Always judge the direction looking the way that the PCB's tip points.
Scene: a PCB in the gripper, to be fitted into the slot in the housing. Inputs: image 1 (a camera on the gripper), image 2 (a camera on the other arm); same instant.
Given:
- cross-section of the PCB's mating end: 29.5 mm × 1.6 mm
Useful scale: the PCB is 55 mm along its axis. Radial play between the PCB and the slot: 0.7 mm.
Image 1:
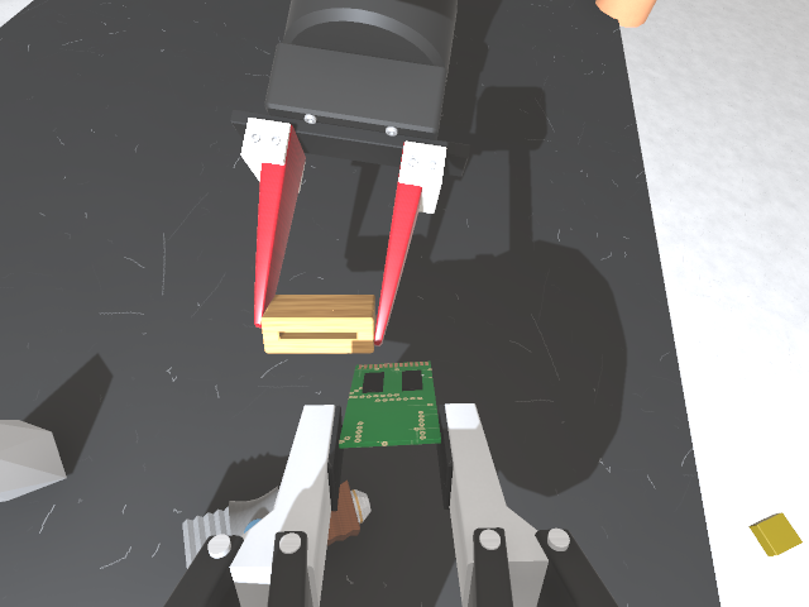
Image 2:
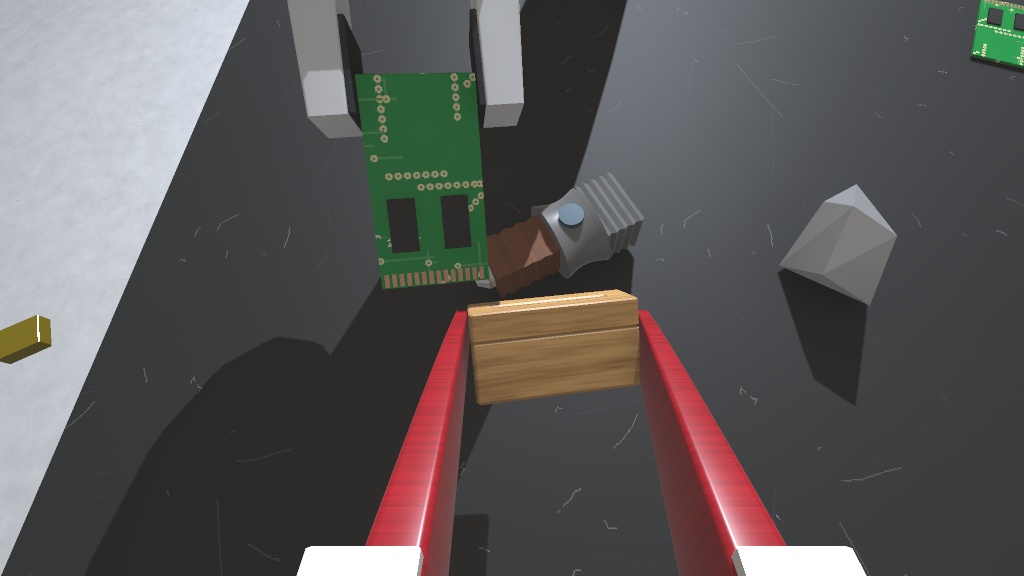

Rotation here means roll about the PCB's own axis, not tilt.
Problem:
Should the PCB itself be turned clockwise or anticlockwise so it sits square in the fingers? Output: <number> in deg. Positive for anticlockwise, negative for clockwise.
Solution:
-3
